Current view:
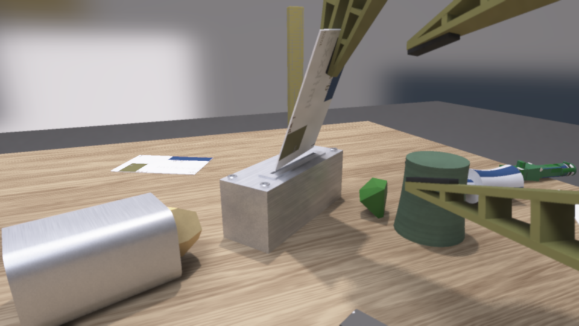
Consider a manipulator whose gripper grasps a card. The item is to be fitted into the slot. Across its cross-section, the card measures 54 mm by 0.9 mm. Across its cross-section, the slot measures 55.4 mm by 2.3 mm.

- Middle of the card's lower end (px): (295, 158)
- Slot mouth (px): (295, 162)
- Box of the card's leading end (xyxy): [274, 147, 312, 170]
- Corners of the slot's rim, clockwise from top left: (269, 173), (313, 152), (316, 152), (272, 173)
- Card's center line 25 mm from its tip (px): (307, 125)
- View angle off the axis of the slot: 72 degrees
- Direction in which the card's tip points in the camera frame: [-0.29, 0.82, 0.49]
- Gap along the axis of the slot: 2.8 mm
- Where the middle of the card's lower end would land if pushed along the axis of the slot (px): (295, 162)

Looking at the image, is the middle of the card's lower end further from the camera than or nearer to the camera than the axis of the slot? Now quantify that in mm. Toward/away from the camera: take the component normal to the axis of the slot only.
Hard to tell from this view: probably between 8.0 mm nearer and 2.0 mm further. A closer look or another angle would help.

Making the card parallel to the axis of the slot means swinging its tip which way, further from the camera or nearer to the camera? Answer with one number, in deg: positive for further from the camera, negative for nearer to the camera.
-13

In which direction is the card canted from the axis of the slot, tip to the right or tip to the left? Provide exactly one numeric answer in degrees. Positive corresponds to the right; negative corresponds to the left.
-17

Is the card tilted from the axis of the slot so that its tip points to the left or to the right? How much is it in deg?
17 degrees left

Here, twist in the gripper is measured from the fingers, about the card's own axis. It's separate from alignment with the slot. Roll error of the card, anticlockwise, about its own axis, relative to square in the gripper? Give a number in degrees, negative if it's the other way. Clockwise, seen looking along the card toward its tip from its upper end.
16
